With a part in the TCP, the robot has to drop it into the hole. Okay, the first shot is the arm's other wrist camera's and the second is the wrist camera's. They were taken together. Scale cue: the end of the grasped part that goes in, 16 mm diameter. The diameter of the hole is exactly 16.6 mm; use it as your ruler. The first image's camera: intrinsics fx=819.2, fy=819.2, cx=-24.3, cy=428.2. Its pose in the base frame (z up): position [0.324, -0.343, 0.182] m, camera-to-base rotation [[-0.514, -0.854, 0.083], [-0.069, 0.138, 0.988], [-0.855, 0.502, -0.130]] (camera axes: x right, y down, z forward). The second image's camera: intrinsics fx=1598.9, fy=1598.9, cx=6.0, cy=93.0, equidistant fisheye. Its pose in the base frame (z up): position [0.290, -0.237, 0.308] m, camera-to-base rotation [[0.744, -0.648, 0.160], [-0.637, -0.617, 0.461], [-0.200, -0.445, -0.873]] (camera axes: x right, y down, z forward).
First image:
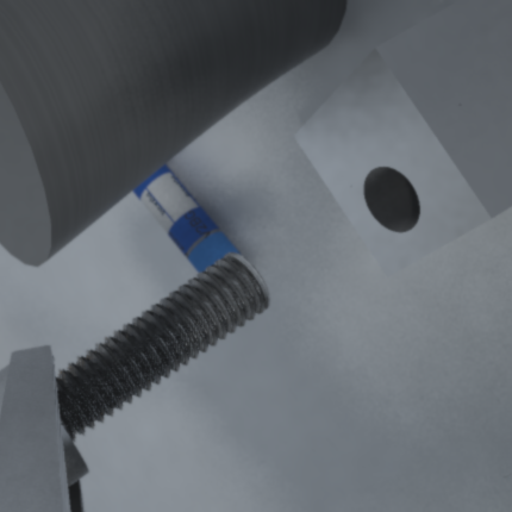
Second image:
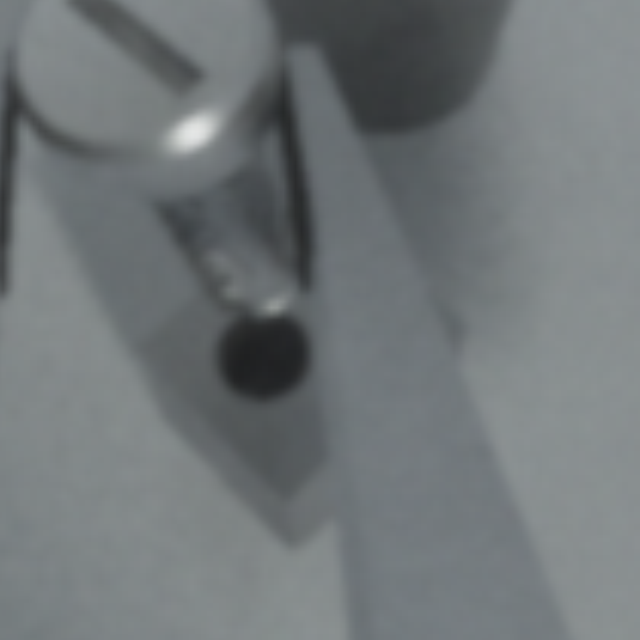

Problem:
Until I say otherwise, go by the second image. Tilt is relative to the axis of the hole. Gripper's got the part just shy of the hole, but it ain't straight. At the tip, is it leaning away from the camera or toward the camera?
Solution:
Toward

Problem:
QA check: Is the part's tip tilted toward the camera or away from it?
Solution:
The tip is tilted 5° toward the camera.

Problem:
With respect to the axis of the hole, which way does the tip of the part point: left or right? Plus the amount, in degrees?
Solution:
Right, 7 degrees

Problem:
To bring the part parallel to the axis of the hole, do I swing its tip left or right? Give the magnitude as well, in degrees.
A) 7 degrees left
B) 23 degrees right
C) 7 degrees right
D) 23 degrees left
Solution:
A

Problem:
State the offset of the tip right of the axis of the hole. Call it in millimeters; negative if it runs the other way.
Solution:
0.5
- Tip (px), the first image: (249, 280)
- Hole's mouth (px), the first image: (390, 200)
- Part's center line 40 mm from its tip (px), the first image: (103, 380)
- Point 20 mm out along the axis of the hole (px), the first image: (322, 240)
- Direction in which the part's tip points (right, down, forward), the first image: [0.82, -0.57, 0.00]
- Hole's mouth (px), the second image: (263, 354)
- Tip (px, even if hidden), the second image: (252, 269)
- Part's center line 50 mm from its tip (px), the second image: (168, 104)
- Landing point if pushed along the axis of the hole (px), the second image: (266, 350)
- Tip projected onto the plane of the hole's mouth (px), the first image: (388, 197)

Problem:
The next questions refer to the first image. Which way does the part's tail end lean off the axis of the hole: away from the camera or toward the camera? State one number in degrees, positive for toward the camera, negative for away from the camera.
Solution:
-8

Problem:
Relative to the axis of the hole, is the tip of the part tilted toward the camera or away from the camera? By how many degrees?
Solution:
Toward, 8 degrees
